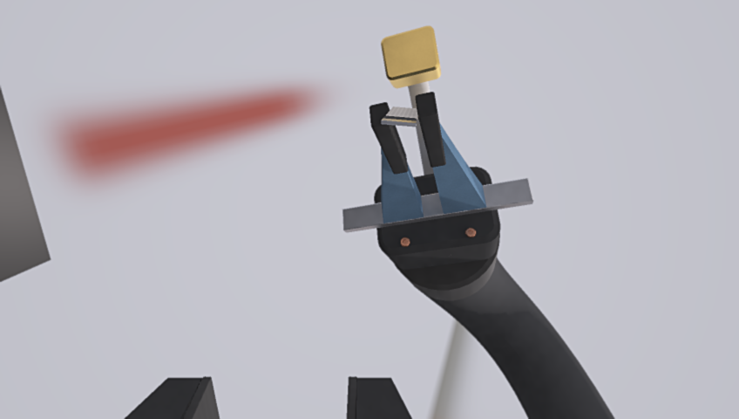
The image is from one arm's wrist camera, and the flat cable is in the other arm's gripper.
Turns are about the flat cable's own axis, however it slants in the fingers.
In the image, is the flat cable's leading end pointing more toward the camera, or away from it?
Toward
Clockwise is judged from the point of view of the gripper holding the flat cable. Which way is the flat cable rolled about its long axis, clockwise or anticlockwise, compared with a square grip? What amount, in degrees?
Anticlockwise, 17 deg
